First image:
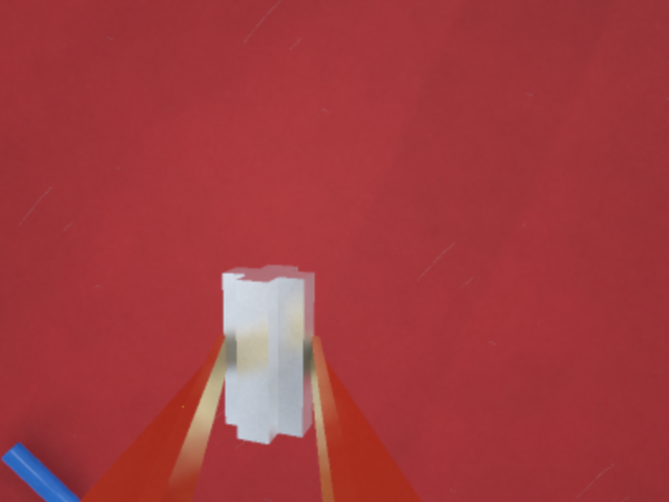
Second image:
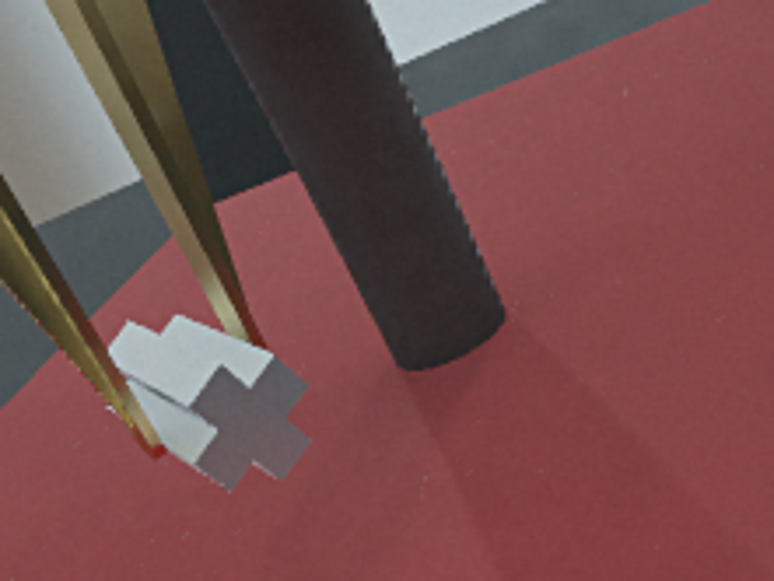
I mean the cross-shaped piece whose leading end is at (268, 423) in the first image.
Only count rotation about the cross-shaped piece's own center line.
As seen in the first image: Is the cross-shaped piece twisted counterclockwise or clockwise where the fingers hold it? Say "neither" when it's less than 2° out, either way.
clockwise
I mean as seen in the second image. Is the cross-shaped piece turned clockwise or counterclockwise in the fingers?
counterclockwise
